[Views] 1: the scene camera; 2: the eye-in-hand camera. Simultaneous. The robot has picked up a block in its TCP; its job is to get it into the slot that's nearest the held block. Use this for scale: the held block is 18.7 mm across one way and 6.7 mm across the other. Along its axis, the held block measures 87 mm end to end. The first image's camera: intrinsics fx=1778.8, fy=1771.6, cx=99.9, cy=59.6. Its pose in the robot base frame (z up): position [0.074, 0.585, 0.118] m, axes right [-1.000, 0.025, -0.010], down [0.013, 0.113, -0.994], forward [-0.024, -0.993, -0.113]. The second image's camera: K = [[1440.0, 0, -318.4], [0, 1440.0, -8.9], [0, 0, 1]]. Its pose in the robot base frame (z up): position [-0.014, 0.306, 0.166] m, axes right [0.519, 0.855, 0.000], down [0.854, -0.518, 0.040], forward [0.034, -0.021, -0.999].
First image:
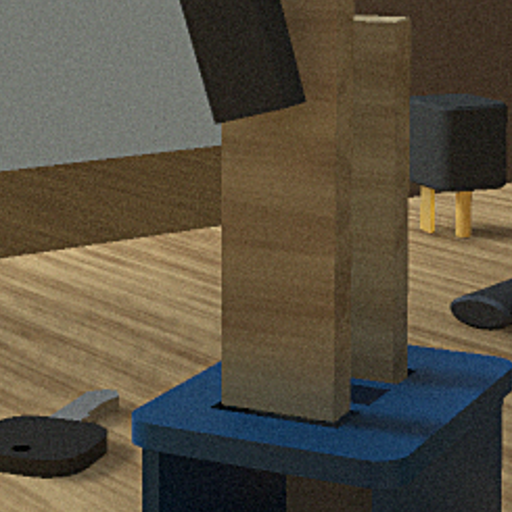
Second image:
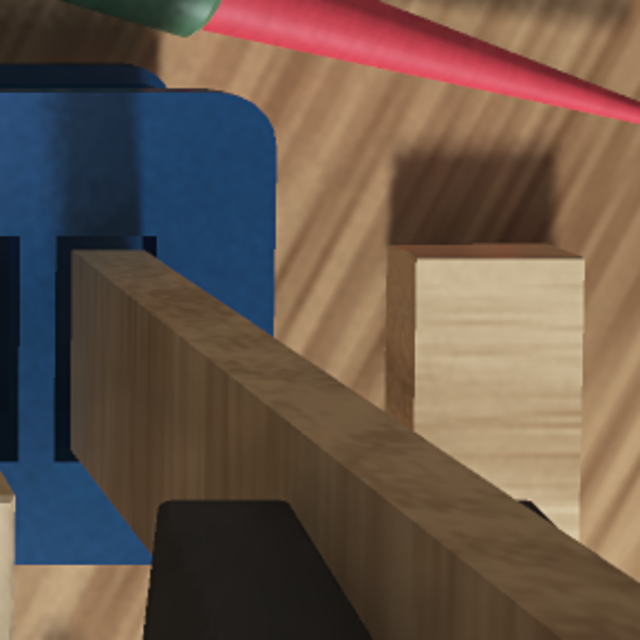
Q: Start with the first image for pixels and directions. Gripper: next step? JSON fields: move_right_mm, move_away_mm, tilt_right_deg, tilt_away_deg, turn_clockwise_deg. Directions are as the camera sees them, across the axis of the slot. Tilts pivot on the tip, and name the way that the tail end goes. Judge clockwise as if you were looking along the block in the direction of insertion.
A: {"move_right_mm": -0.1, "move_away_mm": 0.1, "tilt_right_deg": 0, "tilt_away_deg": 0, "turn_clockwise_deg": 0}
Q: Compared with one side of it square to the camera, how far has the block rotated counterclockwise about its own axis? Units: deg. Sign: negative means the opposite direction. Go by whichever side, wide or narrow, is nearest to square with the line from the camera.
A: -24
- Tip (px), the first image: (285, 408)
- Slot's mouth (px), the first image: (284, 409)
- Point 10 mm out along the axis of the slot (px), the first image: (284, 346)
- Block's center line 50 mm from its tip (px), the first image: (286, 88)
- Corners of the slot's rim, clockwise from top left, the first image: (208, 407), (234, 392), (361, 411), (337, 428)
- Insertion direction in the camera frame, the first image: [0.01, 0.99, 0.11]
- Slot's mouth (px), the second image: (104, 349)
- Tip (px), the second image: (105, 348)
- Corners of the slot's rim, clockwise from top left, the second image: (56, 236), (156, 236), (153, 462), (53, 462)
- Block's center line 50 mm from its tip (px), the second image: (356, 590)
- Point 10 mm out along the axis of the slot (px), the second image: (138, 382)
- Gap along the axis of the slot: 0 mm
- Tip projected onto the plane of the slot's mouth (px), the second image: (105, 348)
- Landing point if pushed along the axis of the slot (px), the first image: (285, 409)
